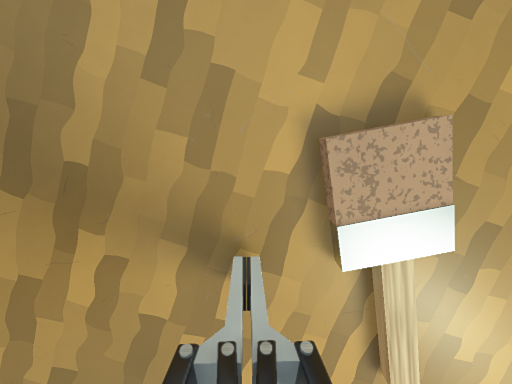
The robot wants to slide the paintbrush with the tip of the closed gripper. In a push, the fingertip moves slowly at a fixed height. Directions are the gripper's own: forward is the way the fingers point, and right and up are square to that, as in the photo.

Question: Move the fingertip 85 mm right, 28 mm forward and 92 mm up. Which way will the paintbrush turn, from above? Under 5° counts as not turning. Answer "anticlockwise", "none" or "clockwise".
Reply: clockwise

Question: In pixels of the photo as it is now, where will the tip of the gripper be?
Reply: (420, 90)
